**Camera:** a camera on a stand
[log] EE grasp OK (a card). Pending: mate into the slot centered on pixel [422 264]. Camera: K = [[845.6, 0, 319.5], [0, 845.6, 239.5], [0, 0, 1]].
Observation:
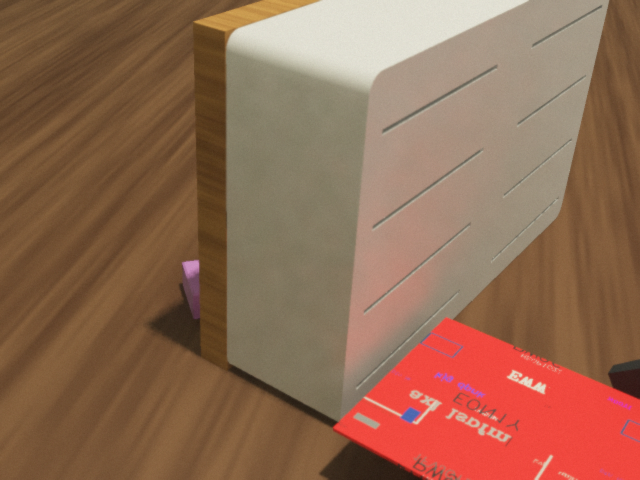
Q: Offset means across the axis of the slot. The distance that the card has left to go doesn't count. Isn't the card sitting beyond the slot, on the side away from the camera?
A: No
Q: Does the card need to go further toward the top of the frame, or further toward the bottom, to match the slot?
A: Further toward the top
